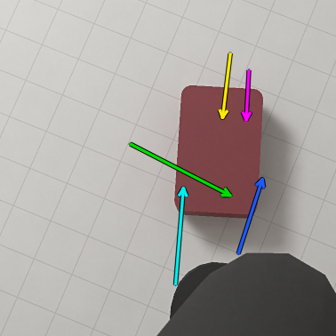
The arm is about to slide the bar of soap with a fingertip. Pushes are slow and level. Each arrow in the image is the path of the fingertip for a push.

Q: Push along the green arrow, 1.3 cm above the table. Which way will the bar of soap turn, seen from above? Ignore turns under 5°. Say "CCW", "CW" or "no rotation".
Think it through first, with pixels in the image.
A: The push goes from (130, 144) to (230, 195).
In the image, it goes mostly right.
The center of mass is at (219, 152).
The push's line passes below the center of mass.
Pushing right, below the center of mass, turns it counterclockwise.
Answer: CCW
